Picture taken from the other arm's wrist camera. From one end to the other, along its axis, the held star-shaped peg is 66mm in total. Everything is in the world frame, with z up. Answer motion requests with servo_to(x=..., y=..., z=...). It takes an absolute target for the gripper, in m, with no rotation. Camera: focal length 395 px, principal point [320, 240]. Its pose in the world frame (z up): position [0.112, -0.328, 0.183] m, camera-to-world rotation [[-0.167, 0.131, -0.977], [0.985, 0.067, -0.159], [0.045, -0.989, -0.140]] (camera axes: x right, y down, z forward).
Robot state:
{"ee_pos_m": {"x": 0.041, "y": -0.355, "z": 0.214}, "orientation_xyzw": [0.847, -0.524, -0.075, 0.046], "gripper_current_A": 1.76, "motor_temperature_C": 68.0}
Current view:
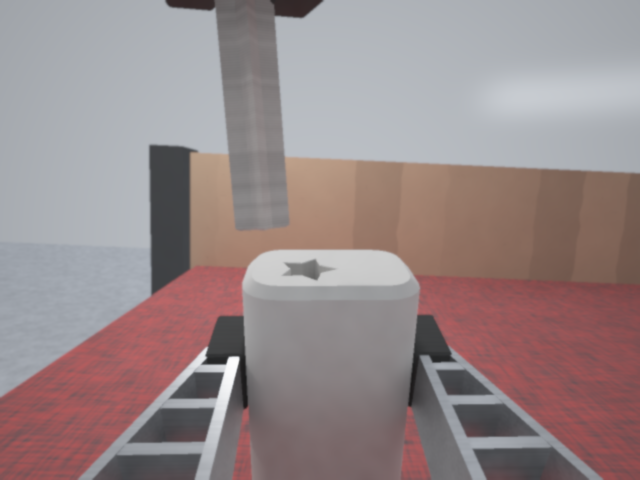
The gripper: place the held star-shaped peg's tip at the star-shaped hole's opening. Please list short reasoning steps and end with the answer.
Now at {"x": 0.041, "y": -0.355, "z": 0.214}
Move by {"x": -0.009, "y": 0.007, "z": -0.009}
x: 0.041 - 0.009 = 0.032
y: -0.355 + 0.007 = -0.348
z: 0.214 - 0.009 = 0.205
=> servo_to(x=0.032, y=-0.348, z=0.205)
